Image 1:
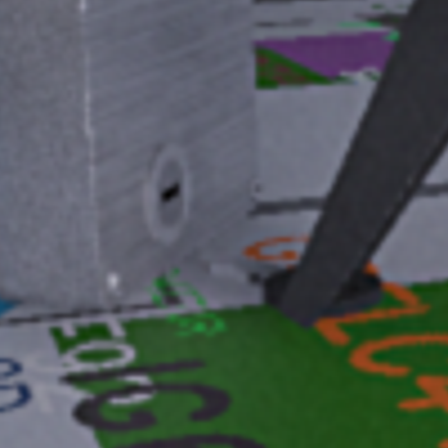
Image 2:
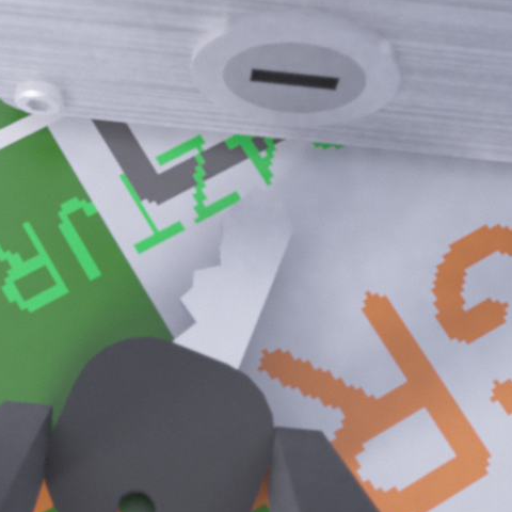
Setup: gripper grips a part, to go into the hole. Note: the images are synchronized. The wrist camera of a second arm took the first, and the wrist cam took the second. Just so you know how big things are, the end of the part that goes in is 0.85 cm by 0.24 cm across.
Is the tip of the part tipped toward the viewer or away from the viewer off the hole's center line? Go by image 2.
Toward
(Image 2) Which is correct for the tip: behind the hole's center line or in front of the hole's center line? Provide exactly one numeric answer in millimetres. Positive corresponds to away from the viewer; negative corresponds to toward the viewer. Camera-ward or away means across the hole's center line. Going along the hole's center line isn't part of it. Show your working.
Image 2: tip at (265,194), hole at (294,79)
Image 1: tip at (202,260), hole at (170,193)
Let g be the gap along the axis, d the offset away from image 2's camera, and s the offset to the right in image 2
s ≈ -2.1 mm
In image 2 it looks 12.7 mm out along the axis: 0.88 g + 0.48 d = 12.7
In image 1 it looks 13.7 mm across the axis (down is positive): 0.94 d - 0.34 s = 13.7
Solving: g = 6.9 mm, d = 13.8 mm
Answer: 13.8
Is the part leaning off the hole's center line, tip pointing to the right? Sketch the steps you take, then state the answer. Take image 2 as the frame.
Tip at (265,194)
30 mm back along its center line: (162,447)
If it were straight, that would be at (245,464)
The difference has a component of 84.7 px to the left
At about 9.72 px/mm, that's 84.7 / 9.72 = 8.7 mm
Its rear end leans asin(8.7 / 30) = 17° that way, so its tip points to the right
Answer: Yes
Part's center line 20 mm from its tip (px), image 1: (280,279)
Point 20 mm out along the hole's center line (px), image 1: (259,197)
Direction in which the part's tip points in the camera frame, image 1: [-0.88, -0.12, 0.47]
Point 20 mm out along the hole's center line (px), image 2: (281,264)
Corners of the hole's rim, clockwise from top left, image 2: (251,67), (340,77), (335,90), (249,81)
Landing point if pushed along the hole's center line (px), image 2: (270,137)
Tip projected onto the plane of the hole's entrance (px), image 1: (172,258)
